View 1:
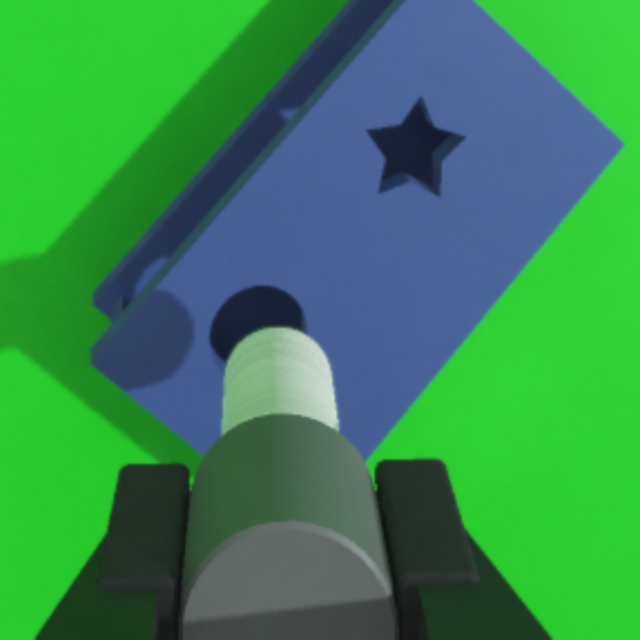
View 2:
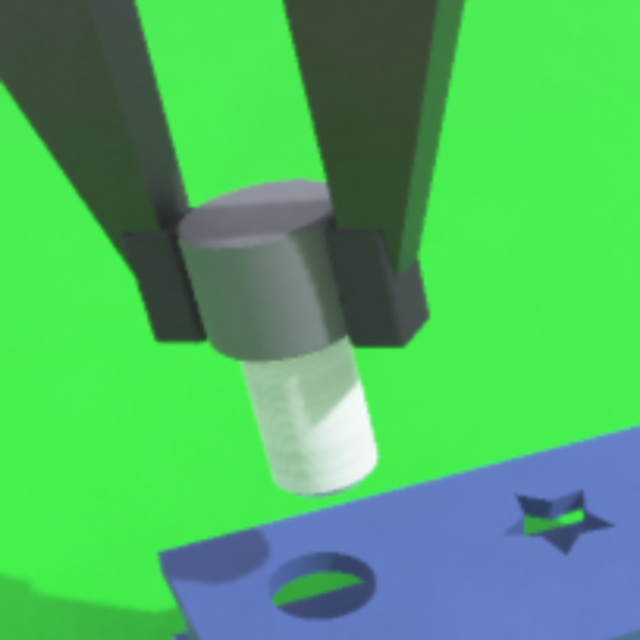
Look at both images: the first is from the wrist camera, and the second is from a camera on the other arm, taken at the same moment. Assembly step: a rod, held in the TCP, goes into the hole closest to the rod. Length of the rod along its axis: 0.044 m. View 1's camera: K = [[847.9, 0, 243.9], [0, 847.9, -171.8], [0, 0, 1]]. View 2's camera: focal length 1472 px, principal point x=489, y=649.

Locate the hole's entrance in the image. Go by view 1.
x=258, y=334
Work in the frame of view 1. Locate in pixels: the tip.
x=277, y=372
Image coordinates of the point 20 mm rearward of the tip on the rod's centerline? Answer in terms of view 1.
x=281, y=466
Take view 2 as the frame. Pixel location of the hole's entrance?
x=322, y=585
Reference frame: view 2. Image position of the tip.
x=327, y=475
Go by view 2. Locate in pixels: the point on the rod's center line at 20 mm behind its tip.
x=299, y=363
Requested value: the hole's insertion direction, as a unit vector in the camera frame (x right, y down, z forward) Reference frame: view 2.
[0.00, 0.76, 0.65]
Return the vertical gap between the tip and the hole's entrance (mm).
18.6 mm
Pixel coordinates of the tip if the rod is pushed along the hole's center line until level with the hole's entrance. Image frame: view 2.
x=335, y=567
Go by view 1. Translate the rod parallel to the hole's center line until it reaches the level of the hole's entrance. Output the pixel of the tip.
x=258, y=307
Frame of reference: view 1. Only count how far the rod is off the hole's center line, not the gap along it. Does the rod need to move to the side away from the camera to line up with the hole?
Yes
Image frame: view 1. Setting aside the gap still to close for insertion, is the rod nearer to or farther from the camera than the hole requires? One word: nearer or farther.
nearer
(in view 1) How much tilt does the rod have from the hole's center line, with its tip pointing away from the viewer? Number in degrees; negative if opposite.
3
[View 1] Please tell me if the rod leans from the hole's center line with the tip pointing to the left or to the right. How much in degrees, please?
Right, 9°
